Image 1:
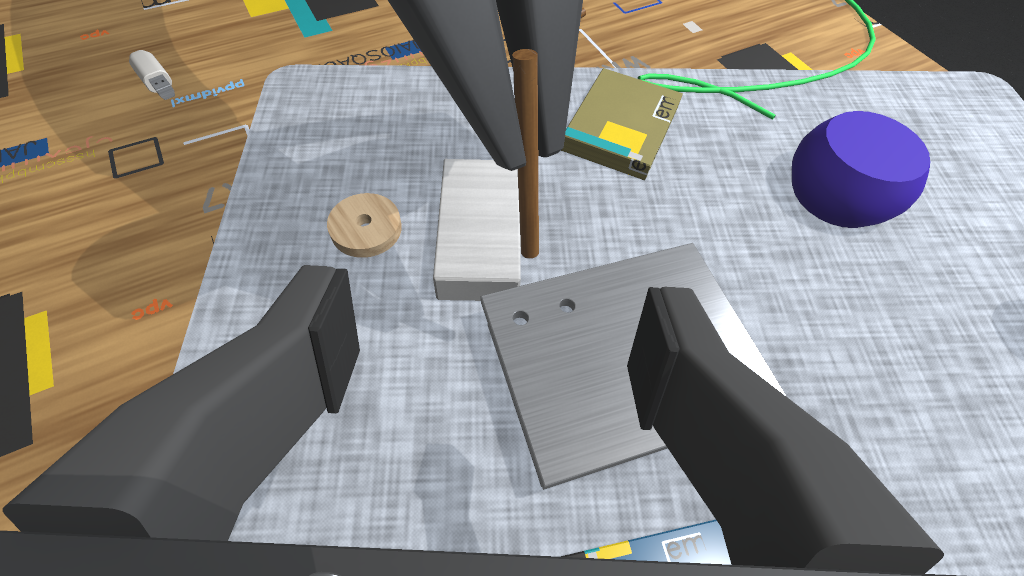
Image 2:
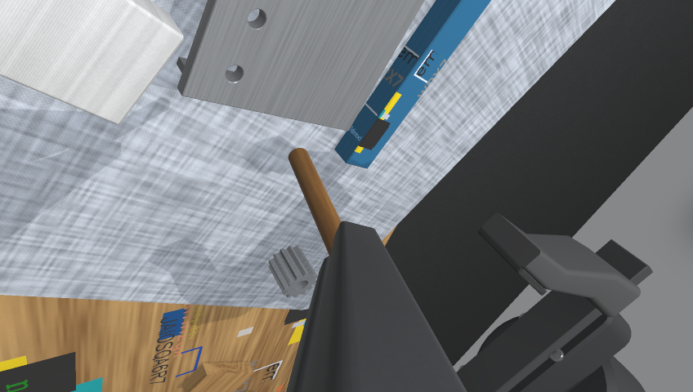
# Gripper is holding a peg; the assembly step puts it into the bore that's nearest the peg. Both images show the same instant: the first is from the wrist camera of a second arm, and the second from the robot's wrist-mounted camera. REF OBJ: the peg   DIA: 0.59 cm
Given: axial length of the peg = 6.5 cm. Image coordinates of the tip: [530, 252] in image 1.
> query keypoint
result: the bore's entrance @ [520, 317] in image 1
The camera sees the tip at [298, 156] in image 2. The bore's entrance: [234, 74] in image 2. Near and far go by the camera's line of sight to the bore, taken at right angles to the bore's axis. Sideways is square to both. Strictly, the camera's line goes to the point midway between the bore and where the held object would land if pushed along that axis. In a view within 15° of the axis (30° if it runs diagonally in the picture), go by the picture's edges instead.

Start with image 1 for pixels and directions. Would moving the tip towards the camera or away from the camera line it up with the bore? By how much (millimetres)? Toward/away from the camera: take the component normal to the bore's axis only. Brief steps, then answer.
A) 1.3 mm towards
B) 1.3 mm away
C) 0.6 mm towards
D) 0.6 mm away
Image 1: tip at [530, 252], bore at [520, 317]
Image 2: tip at [298, 156], bore at [234, 74]
Let g be the gap along the axis, d the offset away from image 1's camera, and s the offset to the right in image 1
s ≈ 0.5 mm
In image 1 it looks 21.6 mm out along the axis: 0.48 g + 0.88 d = 21.6
In image 2 it looks 27.9 mm out along the axis: 0.57 g - 0.81 d - 0.16 s = 27.9
Solving: g = 47.3 mm, d = -1.3 mm
=> B
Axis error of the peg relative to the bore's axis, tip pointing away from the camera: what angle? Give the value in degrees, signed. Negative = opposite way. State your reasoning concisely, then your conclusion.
If it were straight, the peg would be seen about 36° from end-on
It's seen about 46° from end-on
Its tail end leans 46 - 36 = 10° away from the camera, so its tip points towards the camera
=> -10
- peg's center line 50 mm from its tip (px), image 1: [526, 112]
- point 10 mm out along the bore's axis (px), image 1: [522, 305]
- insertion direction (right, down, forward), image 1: [-0.04, 0.52, 0.85]
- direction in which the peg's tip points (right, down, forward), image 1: [0.04, 0.67, 0.74]
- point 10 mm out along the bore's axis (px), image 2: [245, 88]
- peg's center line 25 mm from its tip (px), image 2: [325, 215]
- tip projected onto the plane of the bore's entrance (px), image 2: [238, 75]
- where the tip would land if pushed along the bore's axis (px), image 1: [521, 320]
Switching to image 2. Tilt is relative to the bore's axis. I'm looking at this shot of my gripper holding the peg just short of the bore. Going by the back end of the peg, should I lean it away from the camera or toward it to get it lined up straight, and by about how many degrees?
Away from the camera, 9°
